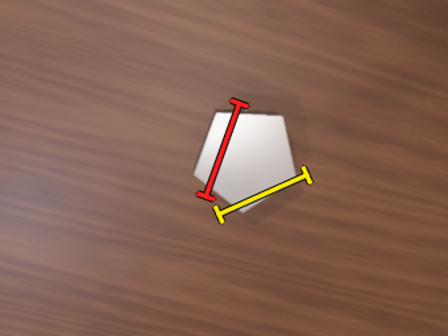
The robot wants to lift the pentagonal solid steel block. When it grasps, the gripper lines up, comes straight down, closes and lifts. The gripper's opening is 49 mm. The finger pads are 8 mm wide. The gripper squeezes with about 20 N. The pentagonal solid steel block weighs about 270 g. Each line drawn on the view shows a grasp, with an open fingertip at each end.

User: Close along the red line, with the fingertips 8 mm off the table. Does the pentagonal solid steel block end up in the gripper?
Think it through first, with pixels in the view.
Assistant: Open fingertips: [205, 196] and [239, 103]
Way in: clear.
The fingers overlap it by 14 mm from their tips.
Width at the pads: 38 mm
Once gripped, the pads press on it about 20° from head-on.
Weight: about 270 g
Center of mass: [244, 156], 11 mm horizontally from the middle of where it's gripped
The pads can hold that.
Answer: Yes
